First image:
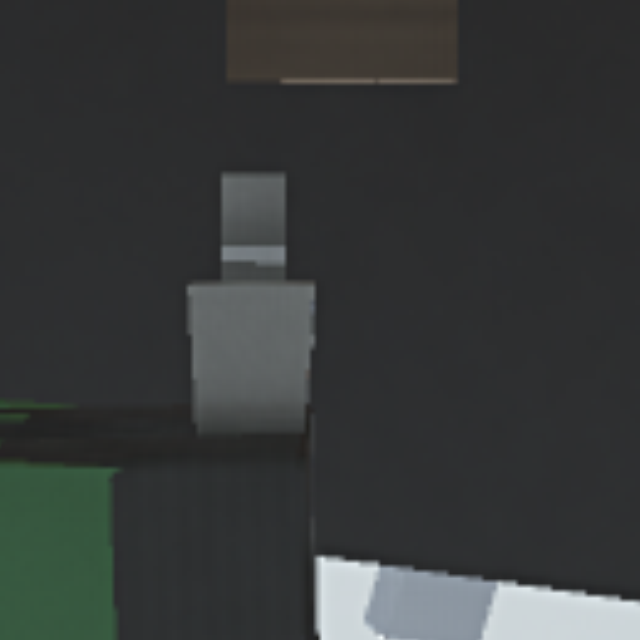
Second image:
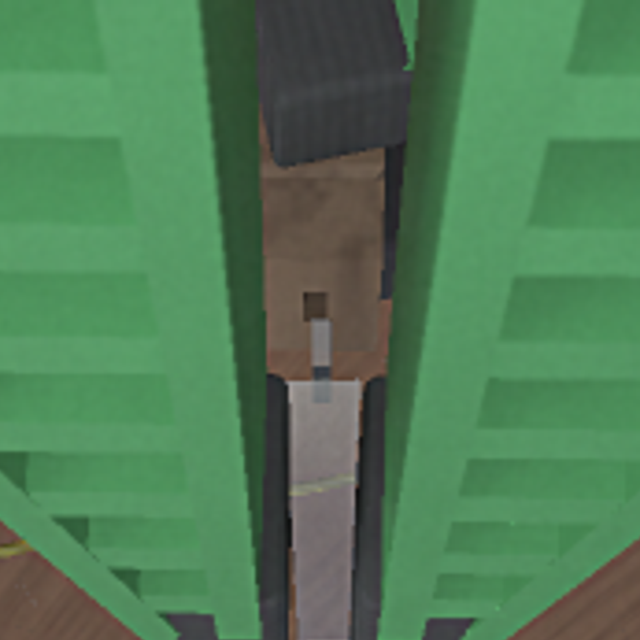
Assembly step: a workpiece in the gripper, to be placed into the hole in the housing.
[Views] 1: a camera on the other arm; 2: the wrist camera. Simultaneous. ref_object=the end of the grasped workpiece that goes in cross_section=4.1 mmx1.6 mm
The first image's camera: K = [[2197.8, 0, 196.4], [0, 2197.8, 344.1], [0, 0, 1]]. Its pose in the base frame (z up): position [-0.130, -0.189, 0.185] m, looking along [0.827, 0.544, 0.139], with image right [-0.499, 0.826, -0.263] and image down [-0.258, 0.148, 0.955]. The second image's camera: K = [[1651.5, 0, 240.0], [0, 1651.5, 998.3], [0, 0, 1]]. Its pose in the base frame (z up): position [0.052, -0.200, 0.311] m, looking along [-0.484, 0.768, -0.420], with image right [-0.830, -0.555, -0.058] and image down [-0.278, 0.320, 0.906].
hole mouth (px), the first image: (341,82)
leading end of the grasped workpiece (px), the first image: (254,174)
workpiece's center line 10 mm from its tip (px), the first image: (252,325)
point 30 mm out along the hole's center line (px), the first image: (335,531)
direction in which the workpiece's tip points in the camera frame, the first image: [0.01, -1.00, -0.08]
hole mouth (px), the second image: (315,307)
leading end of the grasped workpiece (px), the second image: (321,332)
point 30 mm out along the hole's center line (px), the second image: (306,607)
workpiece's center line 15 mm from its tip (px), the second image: (322,486)
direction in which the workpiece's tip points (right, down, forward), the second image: [0.00, -0.98, 0.17]
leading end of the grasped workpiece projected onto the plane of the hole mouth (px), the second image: (322,271)
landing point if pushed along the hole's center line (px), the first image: (255,81)
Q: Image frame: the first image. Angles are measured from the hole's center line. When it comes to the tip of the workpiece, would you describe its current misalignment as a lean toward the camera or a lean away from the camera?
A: Away
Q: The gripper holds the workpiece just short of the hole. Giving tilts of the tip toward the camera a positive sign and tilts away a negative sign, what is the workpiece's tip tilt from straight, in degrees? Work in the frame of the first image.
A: -2°
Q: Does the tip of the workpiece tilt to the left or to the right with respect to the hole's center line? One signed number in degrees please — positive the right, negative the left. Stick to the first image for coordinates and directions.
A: 0
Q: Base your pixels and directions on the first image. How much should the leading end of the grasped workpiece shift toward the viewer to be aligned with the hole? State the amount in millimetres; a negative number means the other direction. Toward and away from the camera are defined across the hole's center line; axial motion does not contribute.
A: -0.5
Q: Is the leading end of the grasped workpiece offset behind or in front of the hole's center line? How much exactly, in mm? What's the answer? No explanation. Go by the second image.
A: 5.6 mm in front
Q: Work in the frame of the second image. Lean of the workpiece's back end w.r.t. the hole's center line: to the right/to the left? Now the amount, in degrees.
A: 2° right
